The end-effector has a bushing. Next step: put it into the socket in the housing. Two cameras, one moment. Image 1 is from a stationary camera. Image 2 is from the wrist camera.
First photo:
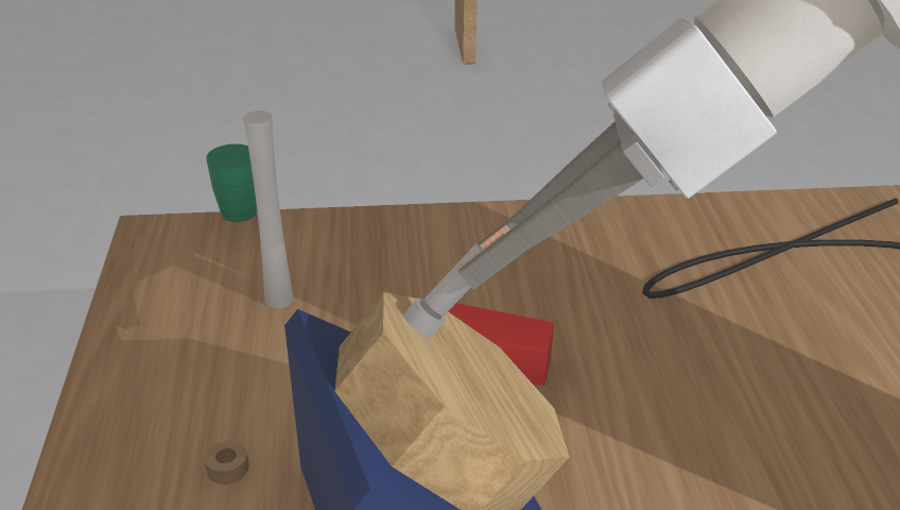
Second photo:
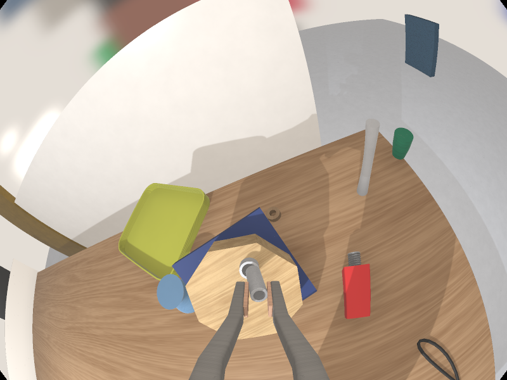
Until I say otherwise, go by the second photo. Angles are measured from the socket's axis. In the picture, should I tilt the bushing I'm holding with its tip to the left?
No
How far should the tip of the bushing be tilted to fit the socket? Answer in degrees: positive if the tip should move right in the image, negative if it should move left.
+5.0°
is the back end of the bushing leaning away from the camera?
yes
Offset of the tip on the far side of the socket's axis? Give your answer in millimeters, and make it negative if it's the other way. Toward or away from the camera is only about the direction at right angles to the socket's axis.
0.7
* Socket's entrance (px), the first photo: [430, 310]
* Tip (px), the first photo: [434, 307]
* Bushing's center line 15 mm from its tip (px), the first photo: [458, 281]
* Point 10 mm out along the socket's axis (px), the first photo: [445, 292]
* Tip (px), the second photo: [252, 271]
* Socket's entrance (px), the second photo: [249, 270]
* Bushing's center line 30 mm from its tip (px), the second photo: [258, 294]
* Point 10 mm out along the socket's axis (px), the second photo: [249, 276]
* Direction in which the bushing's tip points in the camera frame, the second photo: [-0.12, -0.07, 0.99]
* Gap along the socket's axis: 1.2 mm
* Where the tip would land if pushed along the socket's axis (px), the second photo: [252, 271]
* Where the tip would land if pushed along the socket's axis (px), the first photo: [432, 309]
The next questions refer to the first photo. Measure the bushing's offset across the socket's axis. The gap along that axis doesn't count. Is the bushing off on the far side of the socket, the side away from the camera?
Yes
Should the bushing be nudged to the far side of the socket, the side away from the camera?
No
